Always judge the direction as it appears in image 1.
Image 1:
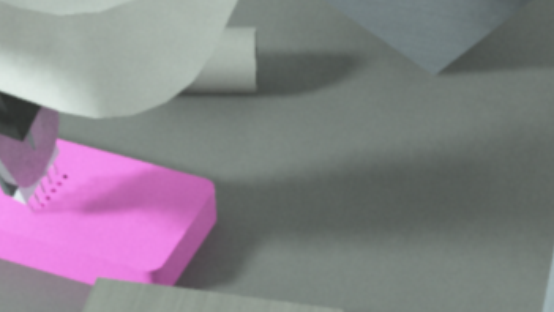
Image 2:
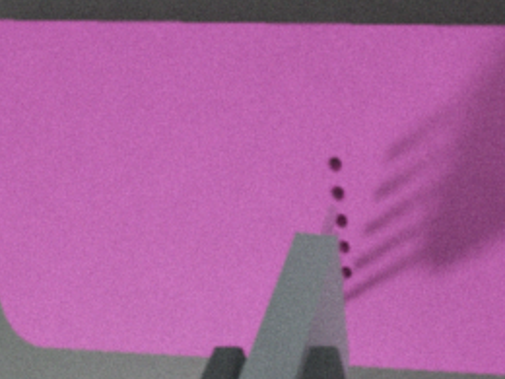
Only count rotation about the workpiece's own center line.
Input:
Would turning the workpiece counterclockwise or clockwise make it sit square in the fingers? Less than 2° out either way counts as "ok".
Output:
counterclockwise
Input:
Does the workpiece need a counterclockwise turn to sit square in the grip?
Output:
yes
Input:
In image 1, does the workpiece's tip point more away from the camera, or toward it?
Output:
away
